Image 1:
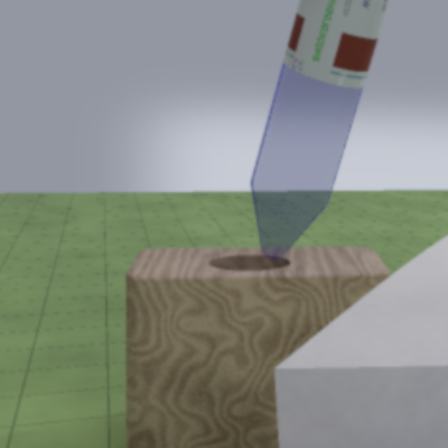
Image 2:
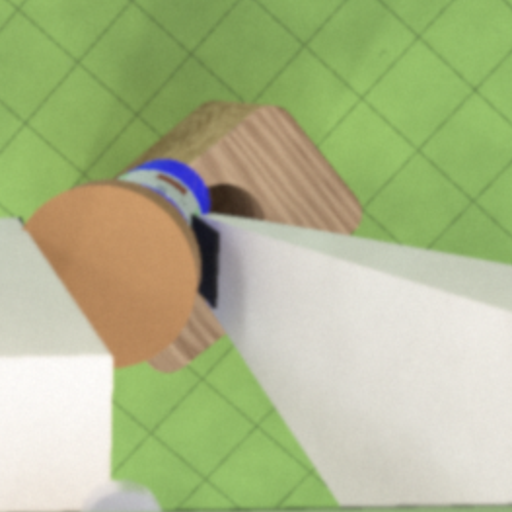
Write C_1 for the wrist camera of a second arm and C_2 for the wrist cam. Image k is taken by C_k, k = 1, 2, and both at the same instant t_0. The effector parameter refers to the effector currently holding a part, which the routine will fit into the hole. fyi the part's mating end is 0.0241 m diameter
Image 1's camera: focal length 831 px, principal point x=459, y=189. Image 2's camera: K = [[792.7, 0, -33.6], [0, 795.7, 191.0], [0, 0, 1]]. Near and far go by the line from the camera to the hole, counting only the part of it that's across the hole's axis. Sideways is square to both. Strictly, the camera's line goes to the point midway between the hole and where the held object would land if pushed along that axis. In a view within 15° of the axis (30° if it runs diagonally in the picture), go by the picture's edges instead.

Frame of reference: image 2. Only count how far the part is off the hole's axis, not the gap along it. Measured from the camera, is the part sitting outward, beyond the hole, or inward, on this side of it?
Inward

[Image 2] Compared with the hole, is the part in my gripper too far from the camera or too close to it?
It's too close to the camera.

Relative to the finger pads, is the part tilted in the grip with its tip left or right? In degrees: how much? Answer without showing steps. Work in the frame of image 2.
20 degrees right

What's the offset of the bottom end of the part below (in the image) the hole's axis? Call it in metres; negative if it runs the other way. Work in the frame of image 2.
-0.0005

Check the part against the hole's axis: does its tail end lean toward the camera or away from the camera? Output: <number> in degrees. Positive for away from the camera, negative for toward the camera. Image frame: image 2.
-17

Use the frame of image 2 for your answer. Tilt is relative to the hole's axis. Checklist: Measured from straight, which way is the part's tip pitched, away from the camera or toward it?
The tip is pitched 17° away from the camera.
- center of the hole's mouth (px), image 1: x=250, y=262
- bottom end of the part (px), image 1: x=271, y=255
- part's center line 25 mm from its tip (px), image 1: x=292, y=181
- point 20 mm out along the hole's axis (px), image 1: x=250, y=202
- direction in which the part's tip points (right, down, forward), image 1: [-0.32, 0.91, 0.27]
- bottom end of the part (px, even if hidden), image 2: x=171, y=194
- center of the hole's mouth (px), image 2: x=221, y=226
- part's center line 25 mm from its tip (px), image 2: x=162, y=204
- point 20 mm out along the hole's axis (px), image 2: x=243, y=239
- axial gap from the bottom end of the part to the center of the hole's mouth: 0.0062 m
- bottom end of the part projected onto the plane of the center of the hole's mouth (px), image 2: x=166, y=191
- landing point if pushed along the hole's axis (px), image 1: x=271, y=274

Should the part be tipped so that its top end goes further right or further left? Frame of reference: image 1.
left

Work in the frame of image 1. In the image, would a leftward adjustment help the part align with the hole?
Yes

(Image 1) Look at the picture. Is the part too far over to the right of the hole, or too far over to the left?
right
